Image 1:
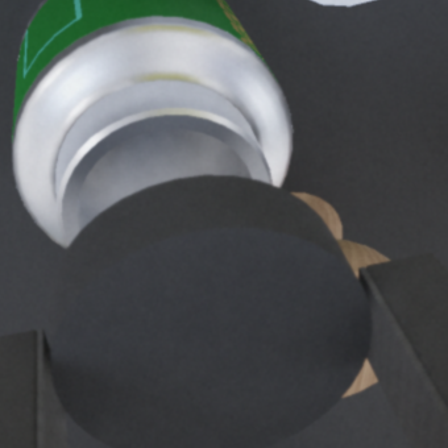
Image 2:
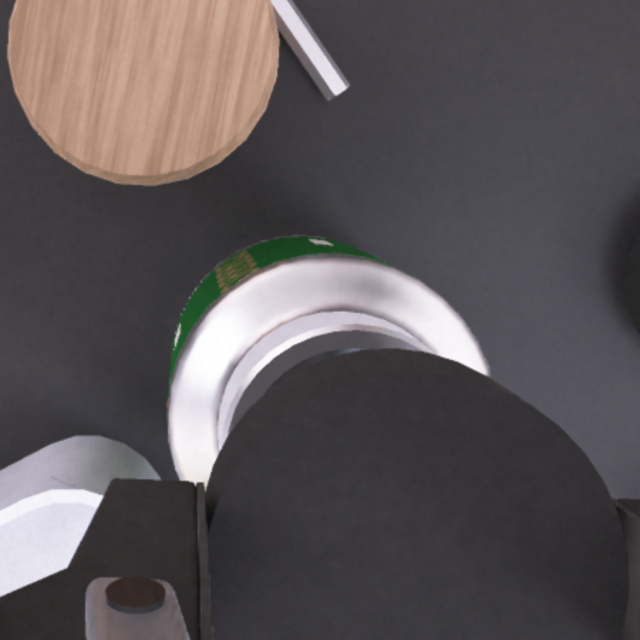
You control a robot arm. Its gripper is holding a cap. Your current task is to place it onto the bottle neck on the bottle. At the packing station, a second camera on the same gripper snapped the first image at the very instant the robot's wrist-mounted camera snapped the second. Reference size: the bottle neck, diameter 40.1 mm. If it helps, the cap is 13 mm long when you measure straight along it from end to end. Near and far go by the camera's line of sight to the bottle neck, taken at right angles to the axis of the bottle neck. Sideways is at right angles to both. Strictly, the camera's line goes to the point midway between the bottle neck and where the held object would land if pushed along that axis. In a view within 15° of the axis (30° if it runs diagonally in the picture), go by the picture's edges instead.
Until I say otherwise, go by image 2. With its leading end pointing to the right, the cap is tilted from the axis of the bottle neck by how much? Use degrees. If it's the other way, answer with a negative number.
0
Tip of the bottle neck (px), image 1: (166, 209)
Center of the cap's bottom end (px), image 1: (196, 298)
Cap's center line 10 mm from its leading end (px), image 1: (208, 345)
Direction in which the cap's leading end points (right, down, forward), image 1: [-0.09, -0.56, 0.82]
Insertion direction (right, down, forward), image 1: [-0.09, -0.55, 0.83]
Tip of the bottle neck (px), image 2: (352, 455)
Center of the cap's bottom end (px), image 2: (386, 531)
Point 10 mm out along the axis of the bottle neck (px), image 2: (366, 479)
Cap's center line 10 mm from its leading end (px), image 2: (407, 570)
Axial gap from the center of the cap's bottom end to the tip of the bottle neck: 26.0 mm
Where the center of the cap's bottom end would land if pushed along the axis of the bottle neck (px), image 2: (345, 457)
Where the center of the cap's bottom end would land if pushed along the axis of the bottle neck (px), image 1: (171, 206)
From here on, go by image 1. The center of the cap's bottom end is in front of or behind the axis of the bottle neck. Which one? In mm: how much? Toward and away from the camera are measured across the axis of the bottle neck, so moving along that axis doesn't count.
In front, 0.4 mm
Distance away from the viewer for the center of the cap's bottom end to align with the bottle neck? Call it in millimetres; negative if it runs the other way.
0.4
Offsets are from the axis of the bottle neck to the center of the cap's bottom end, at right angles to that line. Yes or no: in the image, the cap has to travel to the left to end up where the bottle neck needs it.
Yes
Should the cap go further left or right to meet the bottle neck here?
left
